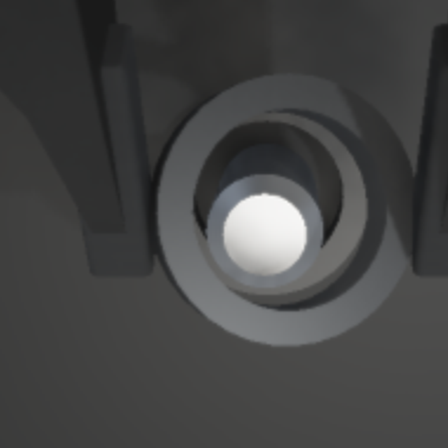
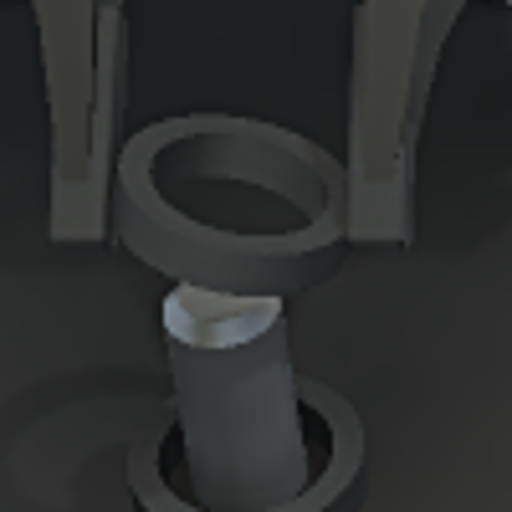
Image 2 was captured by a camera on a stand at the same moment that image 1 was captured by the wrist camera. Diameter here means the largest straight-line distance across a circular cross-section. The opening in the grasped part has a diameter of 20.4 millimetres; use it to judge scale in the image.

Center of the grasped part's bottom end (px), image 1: (276, 208)
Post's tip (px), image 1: (264, 235)
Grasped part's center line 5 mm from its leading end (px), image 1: (289, 209)
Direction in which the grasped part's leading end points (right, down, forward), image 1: [-0.28, -0.02, 0.96]
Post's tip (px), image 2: (219, 294)
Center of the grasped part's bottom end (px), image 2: (229, 227)
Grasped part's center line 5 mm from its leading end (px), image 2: (237, 190)
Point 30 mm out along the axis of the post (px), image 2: (184, 88)
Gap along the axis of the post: 6.1 mm
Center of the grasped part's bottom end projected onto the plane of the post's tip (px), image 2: (236, 269)
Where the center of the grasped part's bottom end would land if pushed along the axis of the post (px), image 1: (276, 198)
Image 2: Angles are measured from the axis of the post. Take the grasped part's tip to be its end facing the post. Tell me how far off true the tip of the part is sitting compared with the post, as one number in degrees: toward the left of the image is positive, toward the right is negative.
18°
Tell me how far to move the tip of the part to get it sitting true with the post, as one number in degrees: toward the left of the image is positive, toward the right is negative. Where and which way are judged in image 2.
-18°
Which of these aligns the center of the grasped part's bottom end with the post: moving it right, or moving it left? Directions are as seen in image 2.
Left
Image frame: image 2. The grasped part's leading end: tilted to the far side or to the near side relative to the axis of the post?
Near side
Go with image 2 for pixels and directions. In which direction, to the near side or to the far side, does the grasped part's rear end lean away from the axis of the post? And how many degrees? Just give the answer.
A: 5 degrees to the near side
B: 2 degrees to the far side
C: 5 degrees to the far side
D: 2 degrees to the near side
C
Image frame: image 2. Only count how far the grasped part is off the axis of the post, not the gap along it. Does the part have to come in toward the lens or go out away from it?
in
